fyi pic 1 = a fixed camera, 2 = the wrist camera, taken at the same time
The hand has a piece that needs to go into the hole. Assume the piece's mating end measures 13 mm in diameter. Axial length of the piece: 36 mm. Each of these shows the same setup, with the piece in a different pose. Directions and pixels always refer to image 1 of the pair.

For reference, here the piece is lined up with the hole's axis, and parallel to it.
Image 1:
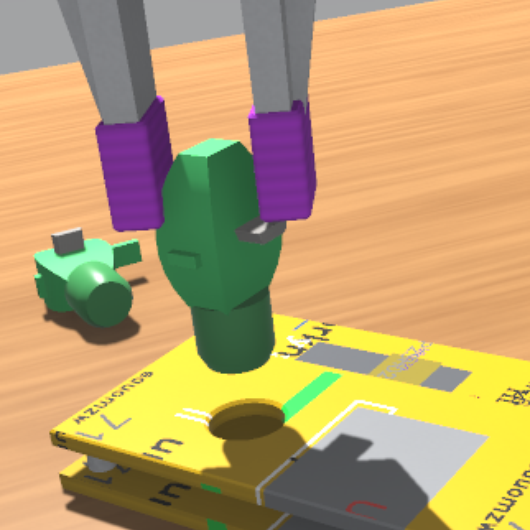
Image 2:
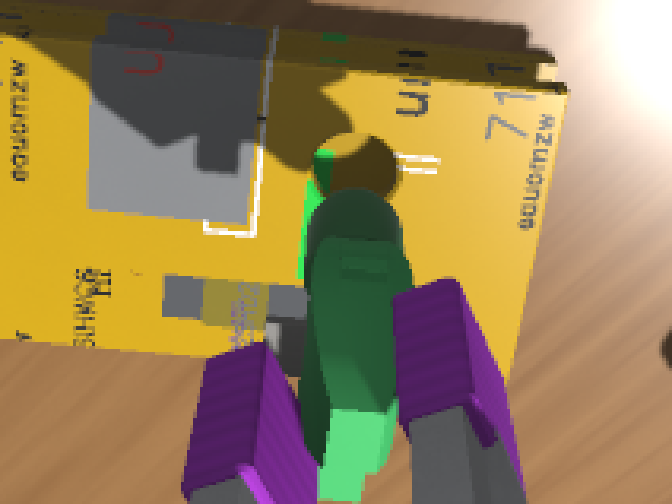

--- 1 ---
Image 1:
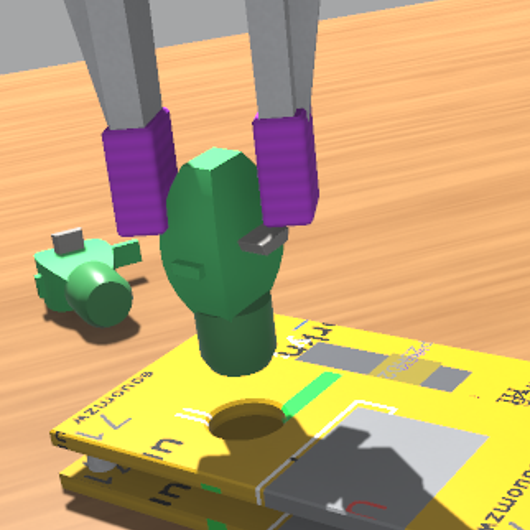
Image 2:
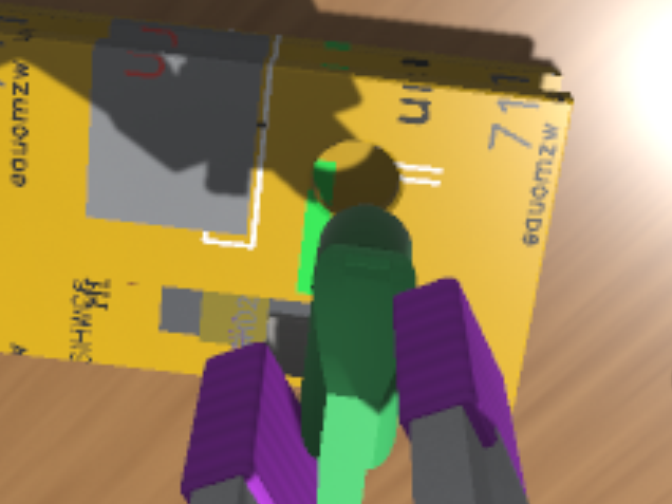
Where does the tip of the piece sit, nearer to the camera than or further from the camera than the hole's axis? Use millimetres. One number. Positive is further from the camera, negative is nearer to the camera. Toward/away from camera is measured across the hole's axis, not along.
+4
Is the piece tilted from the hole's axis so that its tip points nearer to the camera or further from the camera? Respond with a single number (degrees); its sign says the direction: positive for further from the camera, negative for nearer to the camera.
+3.7
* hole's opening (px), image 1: (246, 418)

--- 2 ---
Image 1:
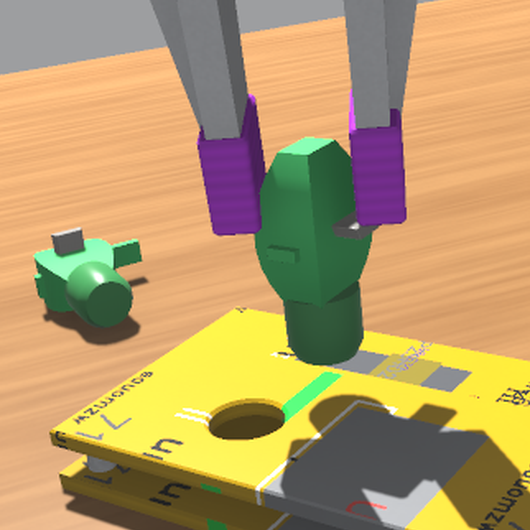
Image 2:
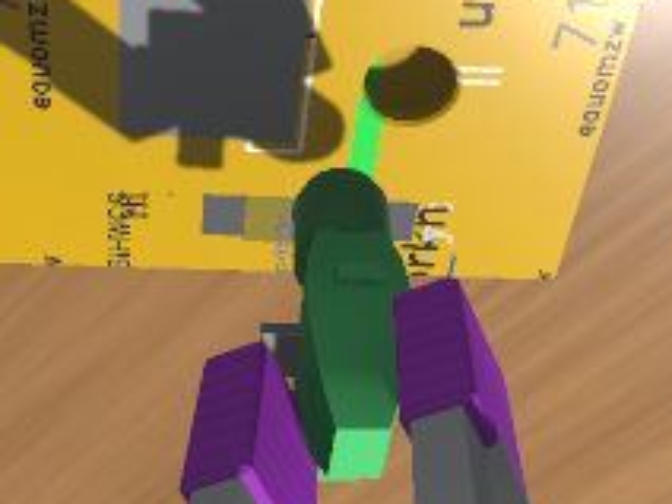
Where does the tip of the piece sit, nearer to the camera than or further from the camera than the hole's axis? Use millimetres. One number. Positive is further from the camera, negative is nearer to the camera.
+5
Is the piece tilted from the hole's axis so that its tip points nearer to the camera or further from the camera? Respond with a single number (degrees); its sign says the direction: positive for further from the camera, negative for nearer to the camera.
0.0
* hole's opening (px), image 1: (246, 418)

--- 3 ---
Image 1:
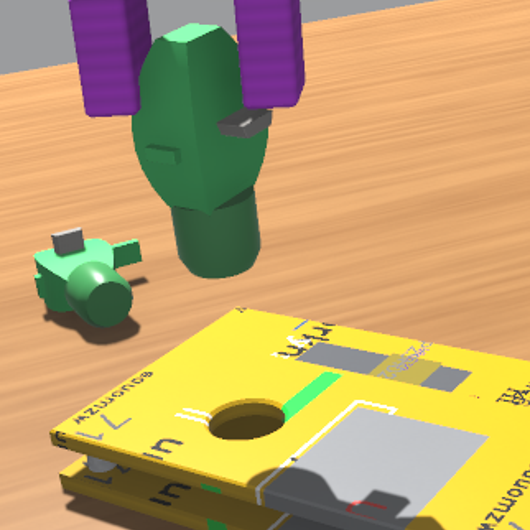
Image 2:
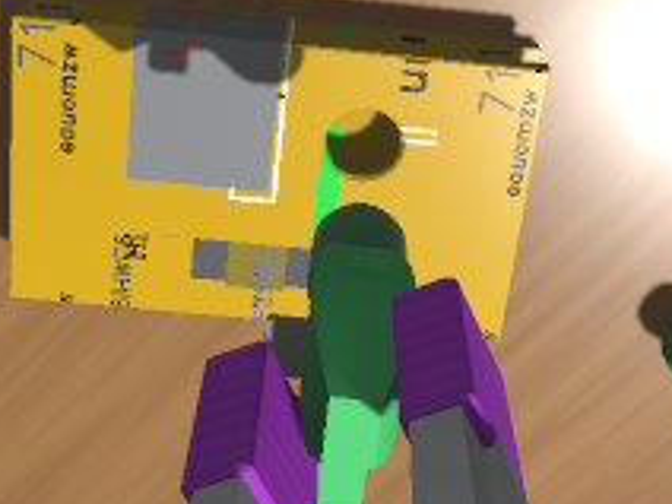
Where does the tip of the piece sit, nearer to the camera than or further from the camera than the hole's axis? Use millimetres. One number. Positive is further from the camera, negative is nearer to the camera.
-3
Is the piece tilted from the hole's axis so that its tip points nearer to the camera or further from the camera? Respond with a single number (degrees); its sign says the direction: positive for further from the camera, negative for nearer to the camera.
+3.9
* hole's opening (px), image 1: (246, 418)

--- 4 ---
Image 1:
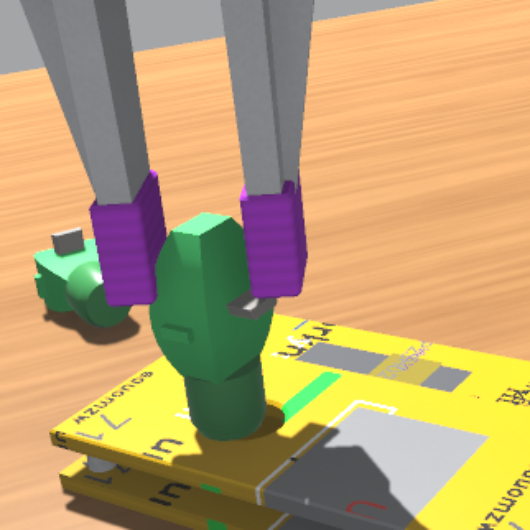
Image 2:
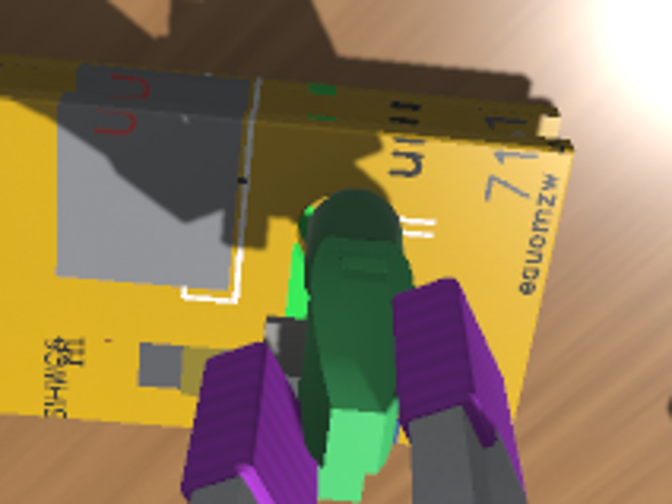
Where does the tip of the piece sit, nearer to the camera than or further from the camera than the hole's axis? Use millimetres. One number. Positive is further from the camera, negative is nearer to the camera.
-2
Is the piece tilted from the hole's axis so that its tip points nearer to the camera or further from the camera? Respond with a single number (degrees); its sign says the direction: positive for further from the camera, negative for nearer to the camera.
+0.8
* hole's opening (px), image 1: (246, 418)

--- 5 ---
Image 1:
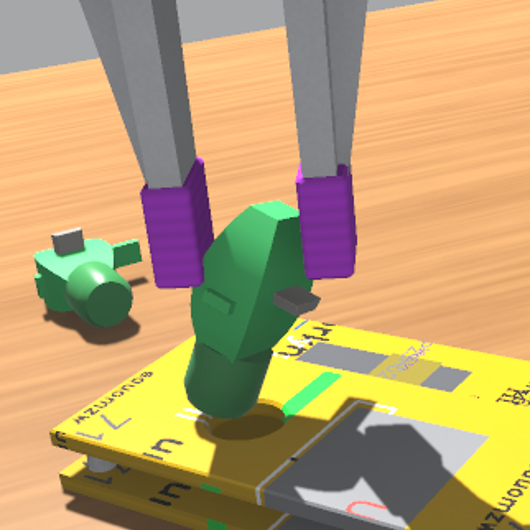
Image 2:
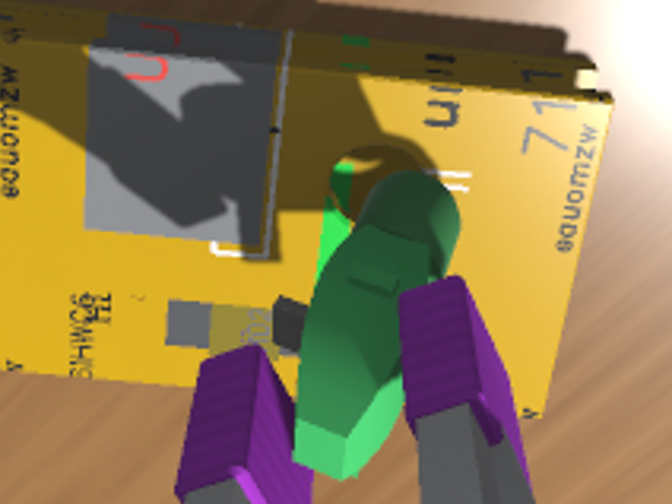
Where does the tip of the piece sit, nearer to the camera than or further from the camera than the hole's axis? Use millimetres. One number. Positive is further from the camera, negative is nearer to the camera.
+3
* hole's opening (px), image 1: (246, 418)
